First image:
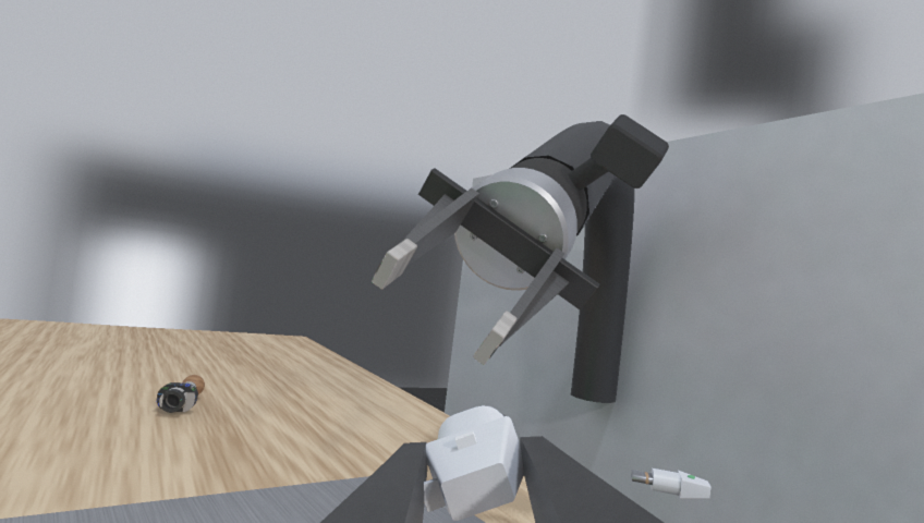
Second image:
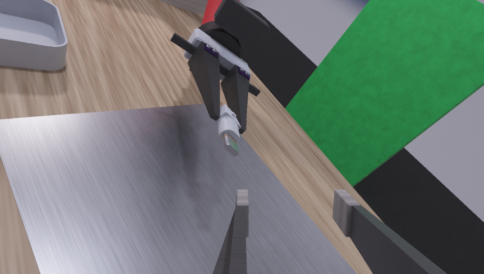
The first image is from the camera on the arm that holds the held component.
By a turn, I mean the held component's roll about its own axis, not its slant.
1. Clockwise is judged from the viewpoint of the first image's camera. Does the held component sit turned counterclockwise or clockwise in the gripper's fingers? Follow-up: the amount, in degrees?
16.3 degrees counterclockwise

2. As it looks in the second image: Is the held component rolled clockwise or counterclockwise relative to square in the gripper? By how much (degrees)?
16.3 degrees clockwise

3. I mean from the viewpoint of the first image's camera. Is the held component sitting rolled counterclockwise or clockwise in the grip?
Counterclockwise

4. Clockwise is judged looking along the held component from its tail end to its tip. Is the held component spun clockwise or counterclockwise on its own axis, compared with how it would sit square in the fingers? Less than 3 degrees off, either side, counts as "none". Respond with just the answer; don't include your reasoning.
Counterclockwise
